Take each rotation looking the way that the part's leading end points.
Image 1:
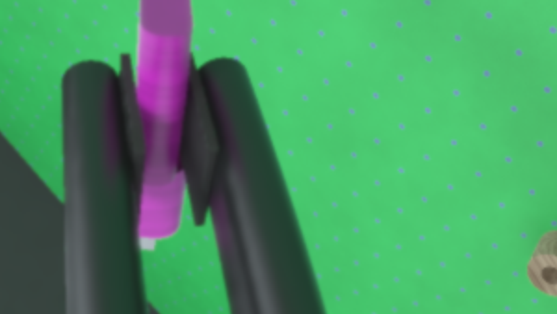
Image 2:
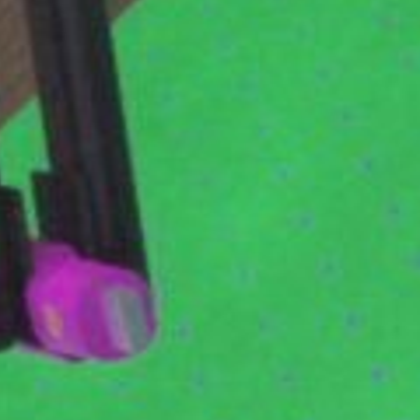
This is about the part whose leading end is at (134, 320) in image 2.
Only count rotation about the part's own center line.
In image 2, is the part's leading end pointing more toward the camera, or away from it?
Toward
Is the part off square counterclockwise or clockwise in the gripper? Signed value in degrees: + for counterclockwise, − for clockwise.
-6
